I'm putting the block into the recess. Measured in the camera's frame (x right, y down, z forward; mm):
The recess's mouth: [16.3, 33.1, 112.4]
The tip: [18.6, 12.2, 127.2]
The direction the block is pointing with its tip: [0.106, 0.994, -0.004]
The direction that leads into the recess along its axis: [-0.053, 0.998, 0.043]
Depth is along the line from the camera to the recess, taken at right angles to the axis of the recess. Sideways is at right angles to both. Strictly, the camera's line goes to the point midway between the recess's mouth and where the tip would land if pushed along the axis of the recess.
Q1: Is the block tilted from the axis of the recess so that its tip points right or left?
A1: Right
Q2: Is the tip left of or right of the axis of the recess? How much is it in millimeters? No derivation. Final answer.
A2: Left, 1 mm
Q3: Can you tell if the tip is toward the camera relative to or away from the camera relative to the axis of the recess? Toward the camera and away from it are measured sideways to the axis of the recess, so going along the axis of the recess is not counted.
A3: Away
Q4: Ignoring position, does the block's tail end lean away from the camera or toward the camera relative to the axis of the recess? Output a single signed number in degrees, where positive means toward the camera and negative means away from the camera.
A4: -1
